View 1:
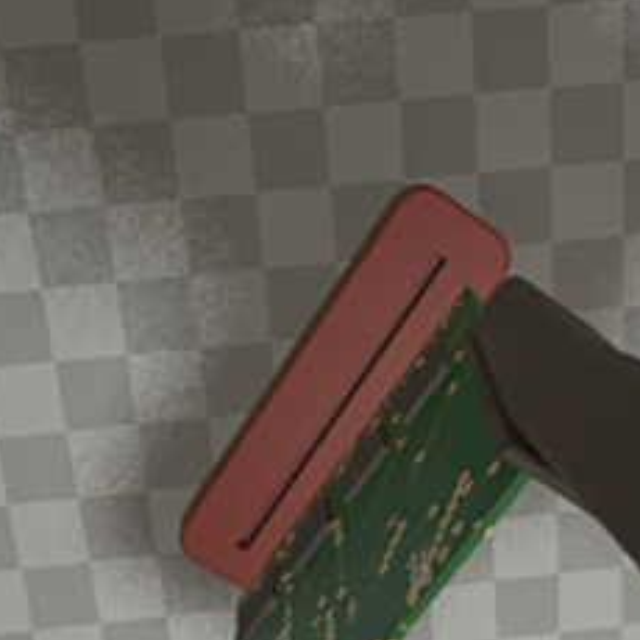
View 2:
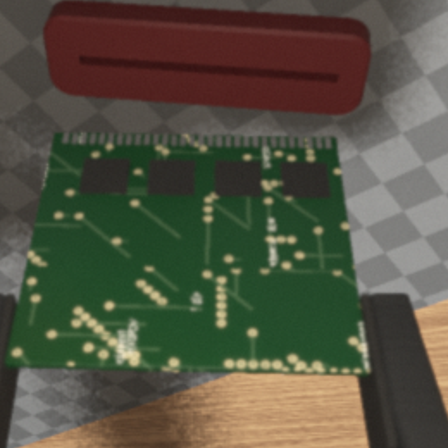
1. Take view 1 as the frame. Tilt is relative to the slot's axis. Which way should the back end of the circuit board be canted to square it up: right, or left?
It should be canted right.
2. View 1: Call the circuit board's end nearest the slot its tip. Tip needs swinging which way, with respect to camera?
Away from the camera.
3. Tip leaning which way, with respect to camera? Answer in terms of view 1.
Toward the camera.
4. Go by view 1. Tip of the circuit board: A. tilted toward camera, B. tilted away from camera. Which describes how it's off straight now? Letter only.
A
